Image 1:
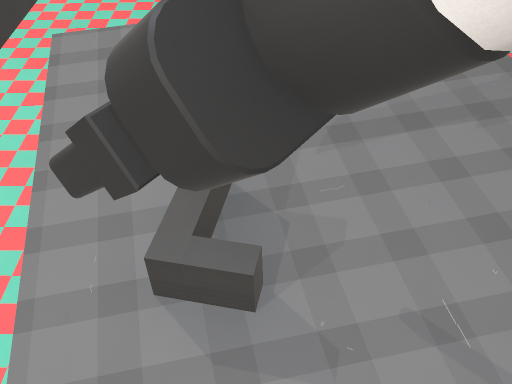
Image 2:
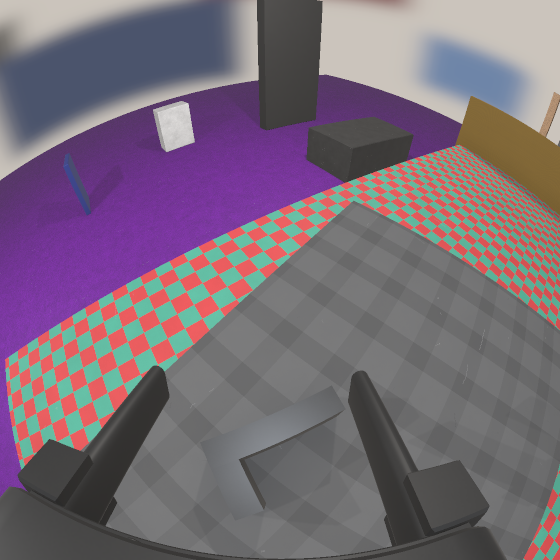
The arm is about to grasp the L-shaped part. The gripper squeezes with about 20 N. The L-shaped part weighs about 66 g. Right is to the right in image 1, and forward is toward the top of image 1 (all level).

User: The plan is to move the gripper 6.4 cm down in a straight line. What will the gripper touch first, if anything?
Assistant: The L-shaped part
